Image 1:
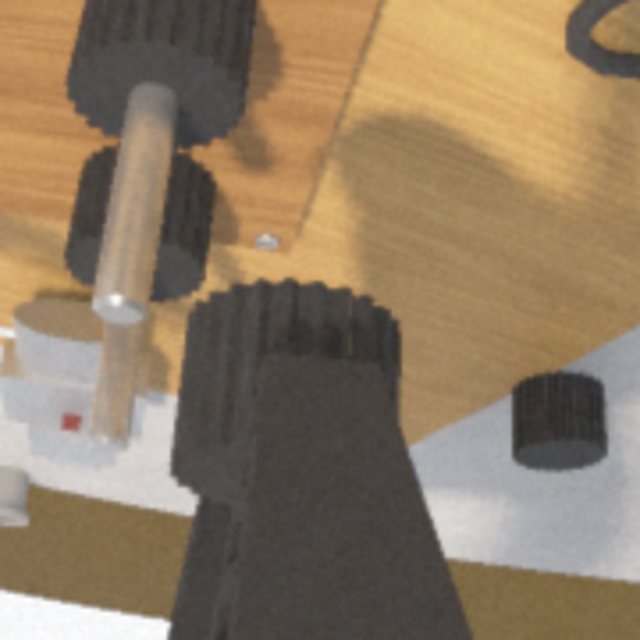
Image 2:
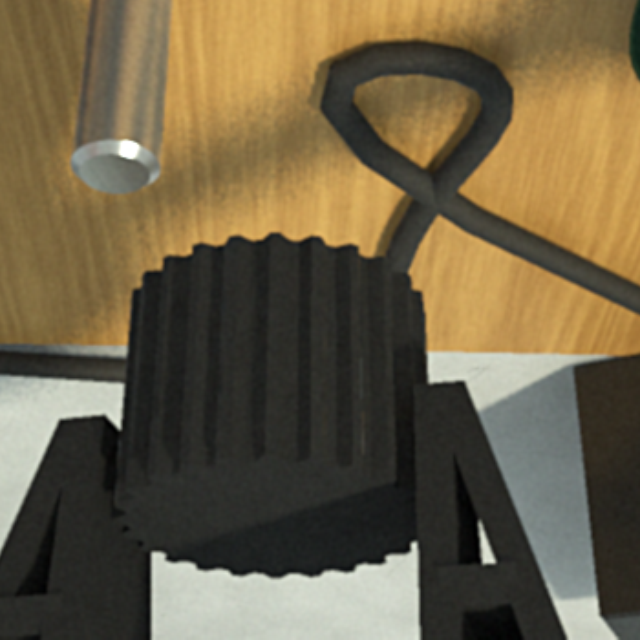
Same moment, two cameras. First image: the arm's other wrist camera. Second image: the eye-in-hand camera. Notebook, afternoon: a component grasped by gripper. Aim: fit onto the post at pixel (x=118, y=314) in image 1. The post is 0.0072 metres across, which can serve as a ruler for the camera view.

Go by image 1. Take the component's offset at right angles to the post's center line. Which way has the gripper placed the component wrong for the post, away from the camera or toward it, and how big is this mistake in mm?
Toward the camera, 5.4 mm.
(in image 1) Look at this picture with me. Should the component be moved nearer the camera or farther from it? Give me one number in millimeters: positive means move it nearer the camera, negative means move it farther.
-5.4 mm
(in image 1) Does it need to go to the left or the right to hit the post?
left
